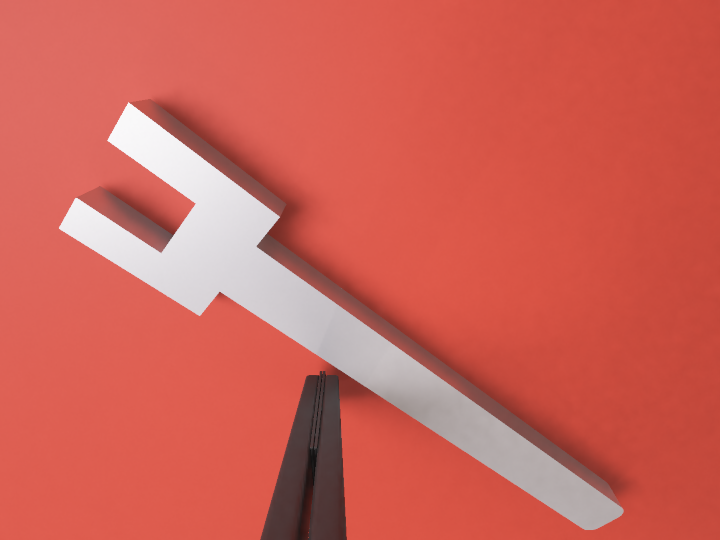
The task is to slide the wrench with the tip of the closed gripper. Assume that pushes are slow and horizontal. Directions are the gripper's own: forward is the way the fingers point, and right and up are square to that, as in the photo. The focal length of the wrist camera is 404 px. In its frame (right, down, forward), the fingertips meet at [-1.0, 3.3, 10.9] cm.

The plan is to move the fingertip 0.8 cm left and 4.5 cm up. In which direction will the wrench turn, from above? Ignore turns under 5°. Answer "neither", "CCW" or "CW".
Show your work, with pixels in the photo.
The push goes from [323, 391] to [278, 238].
In the photo, it goes mostly up.
The center of mass is at [389, 363].
The push's line passes left of the center of mass.
Pushing up, left of the center of mass, turns it clockwise.
Answer: CW

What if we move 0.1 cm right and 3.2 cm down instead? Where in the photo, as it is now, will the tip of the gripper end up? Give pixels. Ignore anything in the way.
[331, 469]
